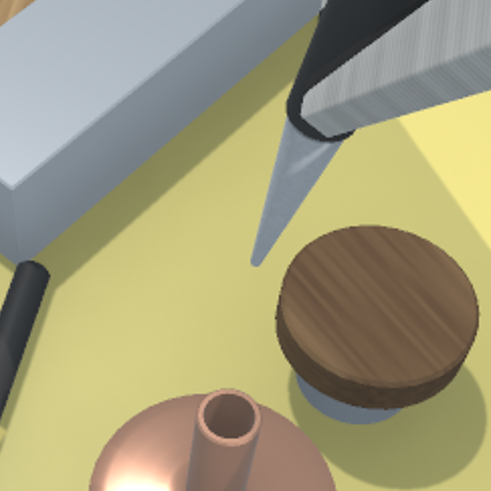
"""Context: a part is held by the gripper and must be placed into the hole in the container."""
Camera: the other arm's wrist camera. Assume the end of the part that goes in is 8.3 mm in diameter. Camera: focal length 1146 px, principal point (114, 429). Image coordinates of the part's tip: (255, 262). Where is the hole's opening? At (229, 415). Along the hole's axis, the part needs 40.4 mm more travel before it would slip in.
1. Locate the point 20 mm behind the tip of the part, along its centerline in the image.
(296, 170)
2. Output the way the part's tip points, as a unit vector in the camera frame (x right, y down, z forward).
[-0.17, 0.49, 0.86]
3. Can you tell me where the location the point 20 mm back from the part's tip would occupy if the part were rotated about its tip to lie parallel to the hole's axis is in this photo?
(272, 170)
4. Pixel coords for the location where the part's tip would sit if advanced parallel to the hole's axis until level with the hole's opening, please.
(229, 400)
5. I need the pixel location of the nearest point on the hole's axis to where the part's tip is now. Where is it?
(255, 280)
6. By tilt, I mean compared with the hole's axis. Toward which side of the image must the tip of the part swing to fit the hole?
Right
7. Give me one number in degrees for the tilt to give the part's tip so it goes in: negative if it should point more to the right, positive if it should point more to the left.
-9°
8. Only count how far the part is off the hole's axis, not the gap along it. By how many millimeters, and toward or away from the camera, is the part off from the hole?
3 mm away from the camera.
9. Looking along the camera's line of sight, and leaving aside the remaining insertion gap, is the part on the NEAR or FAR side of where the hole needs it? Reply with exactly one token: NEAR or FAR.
FAR
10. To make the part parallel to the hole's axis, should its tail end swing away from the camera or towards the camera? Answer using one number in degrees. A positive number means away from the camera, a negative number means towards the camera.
-3
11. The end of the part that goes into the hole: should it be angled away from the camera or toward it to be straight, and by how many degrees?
Away from the camera, 3°
